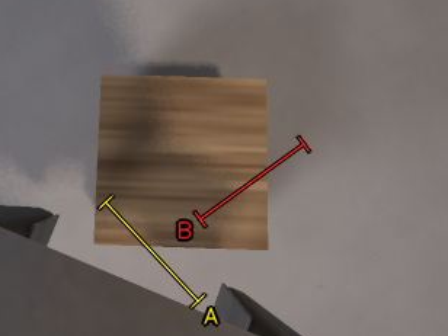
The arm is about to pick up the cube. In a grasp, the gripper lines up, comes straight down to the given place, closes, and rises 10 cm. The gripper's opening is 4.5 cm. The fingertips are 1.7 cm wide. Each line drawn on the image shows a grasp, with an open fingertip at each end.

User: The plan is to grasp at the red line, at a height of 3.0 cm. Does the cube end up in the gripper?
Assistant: No
